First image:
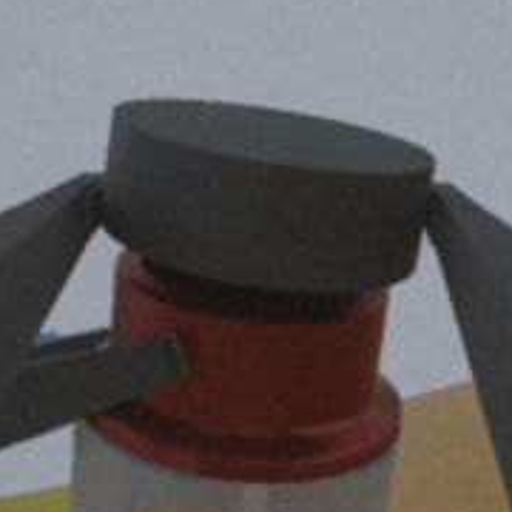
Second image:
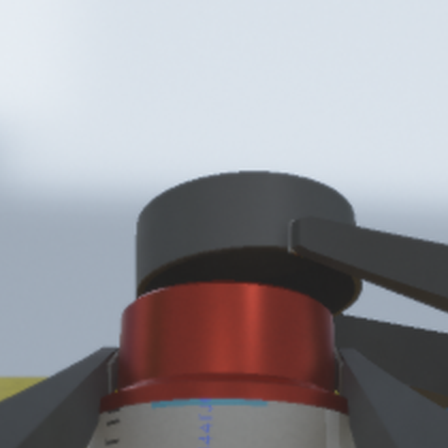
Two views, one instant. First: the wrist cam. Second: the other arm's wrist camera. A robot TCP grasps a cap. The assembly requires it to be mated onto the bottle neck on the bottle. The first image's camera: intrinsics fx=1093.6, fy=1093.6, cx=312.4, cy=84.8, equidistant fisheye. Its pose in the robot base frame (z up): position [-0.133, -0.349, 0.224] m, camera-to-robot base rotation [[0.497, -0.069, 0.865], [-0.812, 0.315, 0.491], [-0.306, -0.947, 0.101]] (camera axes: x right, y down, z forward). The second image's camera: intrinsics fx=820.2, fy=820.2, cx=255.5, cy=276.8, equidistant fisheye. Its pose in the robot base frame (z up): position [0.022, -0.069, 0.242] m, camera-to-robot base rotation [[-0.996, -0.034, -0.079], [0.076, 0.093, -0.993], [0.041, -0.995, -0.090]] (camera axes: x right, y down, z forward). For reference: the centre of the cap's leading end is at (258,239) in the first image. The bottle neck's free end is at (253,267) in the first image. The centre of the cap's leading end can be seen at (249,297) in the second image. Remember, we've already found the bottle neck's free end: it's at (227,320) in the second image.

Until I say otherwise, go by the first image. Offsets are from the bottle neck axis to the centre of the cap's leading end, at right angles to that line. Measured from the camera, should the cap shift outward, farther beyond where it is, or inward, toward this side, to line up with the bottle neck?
Outward
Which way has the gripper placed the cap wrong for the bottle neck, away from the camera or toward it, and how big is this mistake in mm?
Toward the camera, 6.0 mm.
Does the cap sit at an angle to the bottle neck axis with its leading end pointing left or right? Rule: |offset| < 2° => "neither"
Left
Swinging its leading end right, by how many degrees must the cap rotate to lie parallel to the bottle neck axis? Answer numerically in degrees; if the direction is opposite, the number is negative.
3
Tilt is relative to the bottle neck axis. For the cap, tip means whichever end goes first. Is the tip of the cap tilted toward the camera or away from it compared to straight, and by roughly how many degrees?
Toward the camera, 2°
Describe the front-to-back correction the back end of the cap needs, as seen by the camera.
Leaning toward the camera
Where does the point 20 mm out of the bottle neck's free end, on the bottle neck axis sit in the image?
(266,150)
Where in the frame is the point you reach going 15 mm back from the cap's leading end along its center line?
(272,147)
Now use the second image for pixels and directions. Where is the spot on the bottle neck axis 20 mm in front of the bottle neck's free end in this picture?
(228,236)
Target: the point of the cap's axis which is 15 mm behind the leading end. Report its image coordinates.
(246,237)
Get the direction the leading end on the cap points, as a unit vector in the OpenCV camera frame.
[0.05, 0.91, -0.41]
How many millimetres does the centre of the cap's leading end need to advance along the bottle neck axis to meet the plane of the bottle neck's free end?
6.8 mm
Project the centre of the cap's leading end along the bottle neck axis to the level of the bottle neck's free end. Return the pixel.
(249,326)
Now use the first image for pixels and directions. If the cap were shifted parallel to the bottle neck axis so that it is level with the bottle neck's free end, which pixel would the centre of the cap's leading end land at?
(253,279)
